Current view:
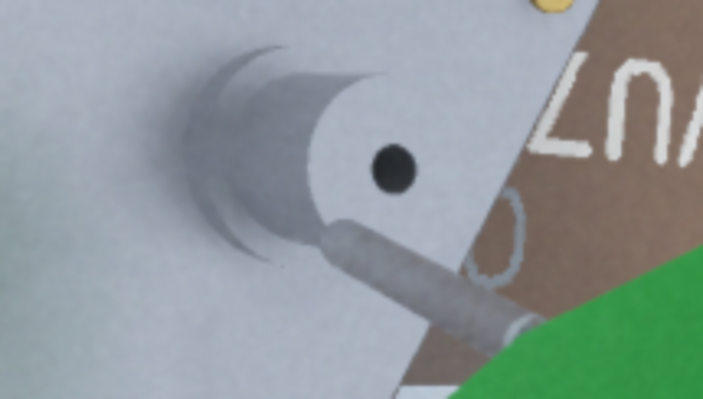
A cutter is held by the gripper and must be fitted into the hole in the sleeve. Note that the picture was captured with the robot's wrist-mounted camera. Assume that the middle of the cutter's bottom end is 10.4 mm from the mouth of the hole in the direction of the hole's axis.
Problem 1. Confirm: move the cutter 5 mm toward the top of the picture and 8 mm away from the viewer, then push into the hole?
No. Swing the cutter's rear end 7.4° toward the top of the picture, pivoting on its leading end. Then make that move, and slide it straight in.
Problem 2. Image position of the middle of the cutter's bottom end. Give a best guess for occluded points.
(342, 242)
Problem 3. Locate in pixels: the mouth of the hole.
(394, 169)
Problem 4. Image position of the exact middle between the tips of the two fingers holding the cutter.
(679, 349)
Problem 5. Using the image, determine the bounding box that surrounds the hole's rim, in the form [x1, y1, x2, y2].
[371, 144, 416, 194]
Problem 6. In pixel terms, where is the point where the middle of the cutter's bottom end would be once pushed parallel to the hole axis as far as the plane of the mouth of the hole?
(279, 229)
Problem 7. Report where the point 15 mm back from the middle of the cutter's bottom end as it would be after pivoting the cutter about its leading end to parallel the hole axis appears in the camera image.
(450, 264)
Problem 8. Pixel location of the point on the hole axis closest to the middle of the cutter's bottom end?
(462, 177)
